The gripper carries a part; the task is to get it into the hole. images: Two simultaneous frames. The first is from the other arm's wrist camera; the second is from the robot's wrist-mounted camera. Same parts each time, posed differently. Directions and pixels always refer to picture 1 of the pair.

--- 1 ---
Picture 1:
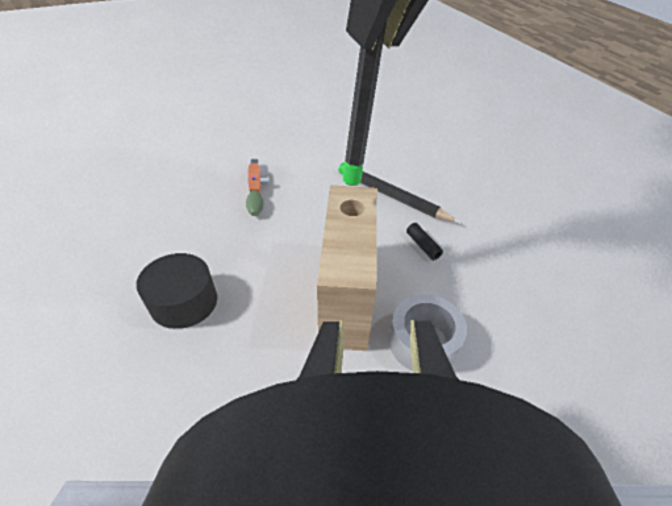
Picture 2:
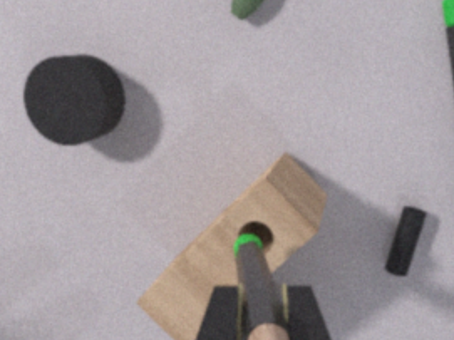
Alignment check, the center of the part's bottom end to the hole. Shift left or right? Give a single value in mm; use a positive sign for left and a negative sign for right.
-1.3

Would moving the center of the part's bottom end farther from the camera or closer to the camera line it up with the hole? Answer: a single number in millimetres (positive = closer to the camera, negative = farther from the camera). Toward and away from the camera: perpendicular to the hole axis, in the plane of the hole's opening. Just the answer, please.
1.3

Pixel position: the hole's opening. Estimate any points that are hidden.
(352, 207)

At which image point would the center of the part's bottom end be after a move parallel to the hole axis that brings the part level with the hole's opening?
(349, 206)

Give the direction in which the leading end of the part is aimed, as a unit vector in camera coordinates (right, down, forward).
[-0.16, 0.81, 0.57]

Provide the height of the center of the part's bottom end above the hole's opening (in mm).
13.8 mm

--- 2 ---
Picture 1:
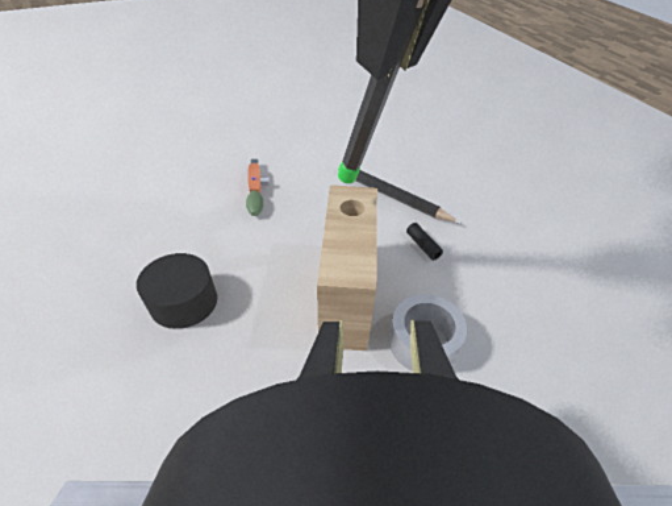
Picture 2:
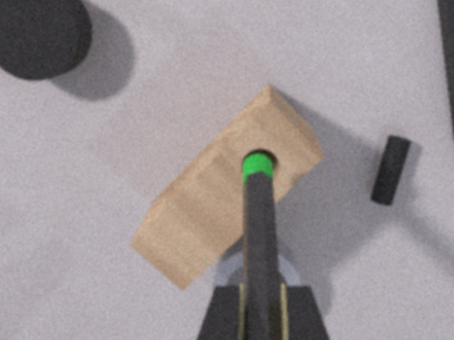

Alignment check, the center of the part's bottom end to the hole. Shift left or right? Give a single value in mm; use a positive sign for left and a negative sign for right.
-3.8

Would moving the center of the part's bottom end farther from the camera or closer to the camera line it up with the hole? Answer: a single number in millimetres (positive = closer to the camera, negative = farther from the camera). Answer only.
2.7

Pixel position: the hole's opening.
(352, 207)

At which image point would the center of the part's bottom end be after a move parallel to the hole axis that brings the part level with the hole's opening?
(345, 203)

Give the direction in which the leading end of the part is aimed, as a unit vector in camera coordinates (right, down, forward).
[-0.28, 0.45, 0.85]

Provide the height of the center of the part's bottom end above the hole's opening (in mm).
15.4 mm

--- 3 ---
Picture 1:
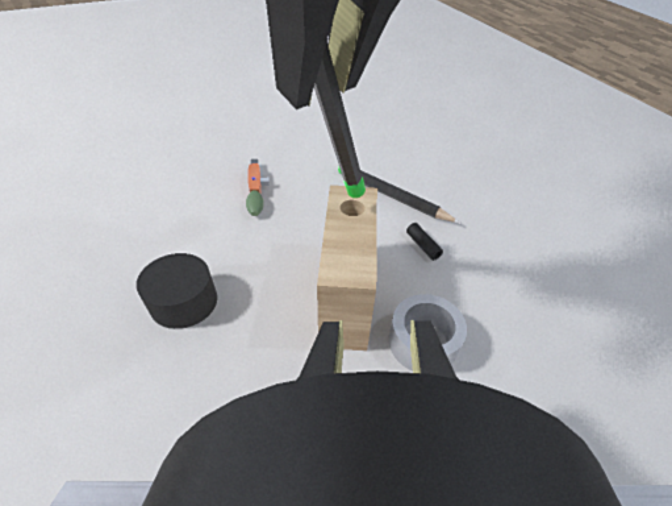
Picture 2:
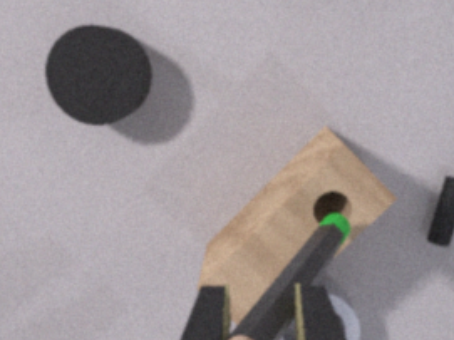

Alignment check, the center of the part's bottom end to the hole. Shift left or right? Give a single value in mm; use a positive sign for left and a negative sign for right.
1.6

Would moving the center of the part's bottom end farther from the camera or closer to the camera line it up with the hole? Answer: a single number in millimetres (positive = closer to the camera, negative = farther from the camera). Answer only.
-1.5

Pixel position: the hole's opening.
(352, 207)

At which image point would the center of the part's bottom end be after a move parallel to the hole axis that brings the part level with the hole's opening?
(355, 210)

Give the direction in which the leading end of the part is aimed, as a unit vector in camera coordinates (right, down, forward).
[0.16, 0.42, 0.89]

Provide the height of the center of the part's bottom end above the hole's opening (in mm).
11.0 mm

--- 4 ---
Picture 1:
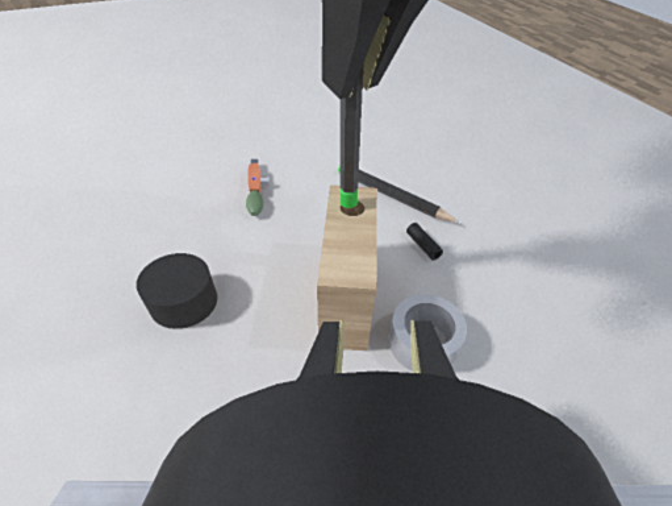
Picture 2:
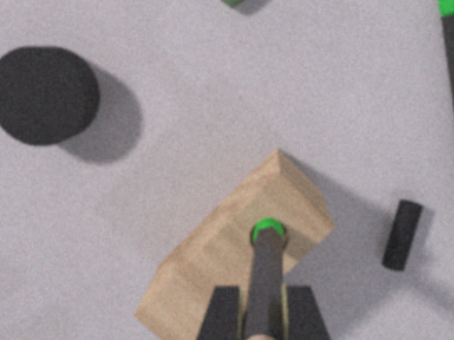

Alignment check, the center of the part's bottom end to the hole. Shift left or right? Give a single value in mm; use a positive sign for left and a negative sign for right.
-2.0

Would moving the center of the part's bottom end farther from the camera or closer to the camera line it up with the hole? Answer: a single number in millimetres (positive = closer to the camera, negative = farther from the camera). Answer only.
2.0

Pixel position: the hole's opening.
(352, 207)

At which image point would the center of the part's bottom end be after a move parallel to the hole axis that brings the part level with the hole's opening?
(348, 205)

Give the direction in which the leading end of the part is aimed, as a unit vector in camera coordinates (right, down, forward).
[-0.05, 0.64, 0.77]

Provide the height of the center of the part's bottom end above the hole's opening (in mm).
0.8 mm
